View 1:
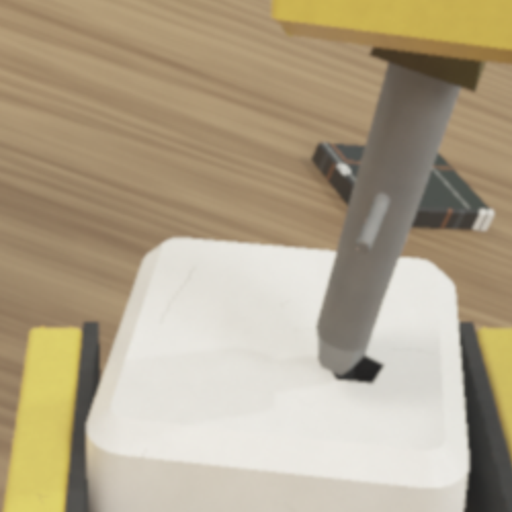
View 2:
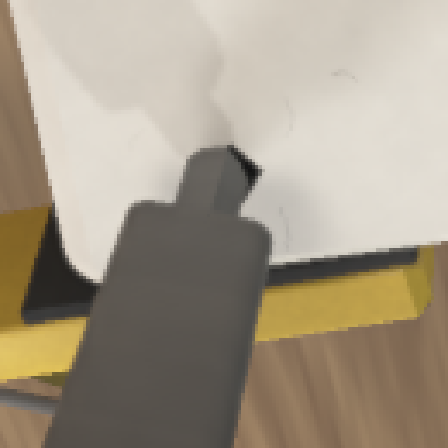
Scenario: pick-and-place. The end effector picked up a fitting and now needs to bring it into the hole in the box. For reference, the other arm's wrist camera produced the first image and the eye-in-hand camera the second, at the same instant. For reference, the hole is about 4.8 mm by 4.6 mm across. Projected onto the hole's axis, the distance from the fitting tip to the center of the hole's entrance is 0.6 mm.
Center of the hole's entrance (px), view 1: (354, 367)
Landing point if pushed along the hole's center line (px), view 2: (218, 155)
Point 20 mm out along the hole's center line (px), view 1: (370, 158)
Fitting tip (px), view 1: (335, 361)
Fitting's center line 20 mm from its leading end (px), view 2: (158, 375)
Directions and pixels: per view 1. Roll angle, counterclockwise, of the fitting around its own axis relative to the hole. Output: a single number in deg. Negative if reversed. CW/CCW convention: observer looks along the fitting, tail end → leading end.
-12.1
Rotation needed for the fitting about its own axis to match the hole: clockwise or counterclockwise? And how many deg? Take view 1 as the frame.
Counterclockwise, 12.1 deg
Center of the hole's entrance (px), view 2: (225, 175)
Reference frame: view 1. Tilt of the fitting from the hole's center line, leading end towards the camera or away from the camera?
Away
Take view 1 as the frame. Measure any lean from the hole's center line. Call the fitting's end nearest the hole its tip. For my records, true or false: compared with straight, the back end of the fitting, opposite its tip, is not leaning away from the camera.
True
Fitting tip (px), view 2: (218, 160)
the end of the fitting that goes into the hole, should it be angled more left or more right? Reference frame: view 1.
right
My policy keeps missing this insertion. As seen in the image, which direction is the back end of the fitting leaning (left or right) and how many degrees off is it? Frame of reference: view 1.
Right, 9.4 degrees
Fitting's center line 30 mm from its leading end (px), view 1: (420, 95)
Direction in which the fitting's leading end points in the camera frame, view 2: [0.29, -0.64, 0.71]
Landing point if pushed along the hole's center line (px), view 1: (334, 366)
